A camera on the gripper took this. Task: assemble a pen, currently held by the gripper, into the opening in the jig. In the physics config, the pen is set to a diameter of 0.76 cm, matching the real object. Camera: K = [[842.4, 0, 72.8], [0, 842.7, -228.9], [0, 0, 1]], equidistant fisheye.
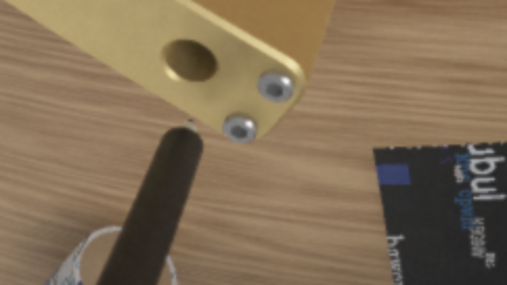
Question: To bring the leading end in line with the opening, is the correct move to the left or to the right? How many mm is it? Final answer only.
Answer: 5.1 mm left

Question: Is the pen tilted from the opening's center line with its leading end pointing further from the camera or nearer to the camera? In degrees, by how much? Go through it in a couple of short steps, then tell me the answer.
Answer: If it were straight, the pen would be seen about 48° from end-on
It's seen about 28° from end-on
Its back end leans 48 - 28 = 20° nearer to the camera, so its leading end points further from the camera
=> 20° further

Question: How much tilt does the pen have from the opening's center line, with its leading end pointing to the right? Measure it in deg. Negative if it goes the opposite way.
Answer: -3

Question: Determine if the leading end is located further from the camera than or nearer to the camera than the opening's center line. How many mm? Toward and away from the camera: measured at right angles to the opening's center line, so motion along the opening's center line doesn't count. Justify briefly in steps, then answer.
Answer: Leading end at (191, 121), opening at (189, 63)
Gap along the axis ≈ 2.8 mm
Pushed straight in, it lands at (196, 111)
Its miss has a component of 40.2 px further from the camera
Scale that way ≈ 3.83 px/mm
Offset = 40.2 / 3.83 = 10.5 mm
=> 10.5 mm further

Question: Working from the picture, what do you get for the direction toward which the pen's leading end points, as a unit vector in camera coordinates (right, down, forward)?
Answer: [0.29, -0.06, 0.96]

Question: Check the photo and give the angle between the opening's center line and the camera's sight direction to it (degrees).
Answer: 44

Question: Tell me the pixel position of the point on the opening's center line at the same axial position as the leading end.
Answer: (184, 73)
